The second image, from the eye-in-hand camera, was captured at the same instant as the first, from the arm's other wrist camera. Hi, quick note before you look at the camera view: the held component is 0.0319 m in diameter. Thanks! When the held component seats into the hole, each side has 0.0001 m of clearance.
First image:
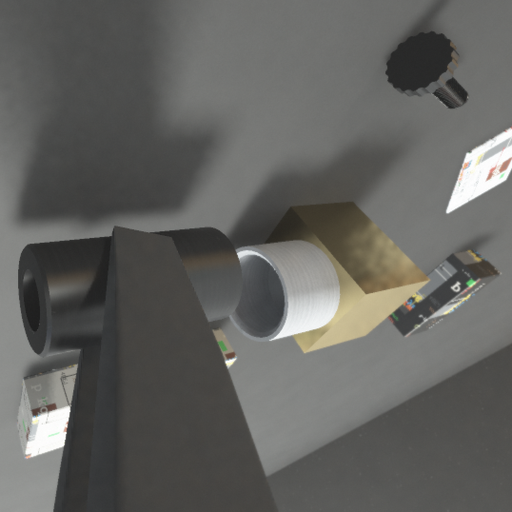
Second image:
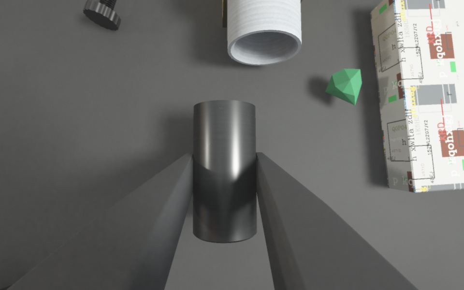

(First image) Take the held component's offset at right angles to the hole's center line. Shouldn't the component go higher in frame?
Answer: No
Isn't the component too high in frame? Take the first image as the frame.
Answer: Yes
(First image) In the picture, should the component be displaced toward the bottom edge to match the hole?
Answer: Yes
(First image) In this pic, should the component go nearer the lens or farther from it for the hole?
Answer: Farther
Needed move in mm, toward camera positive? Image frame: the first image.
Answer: -18.6 mm
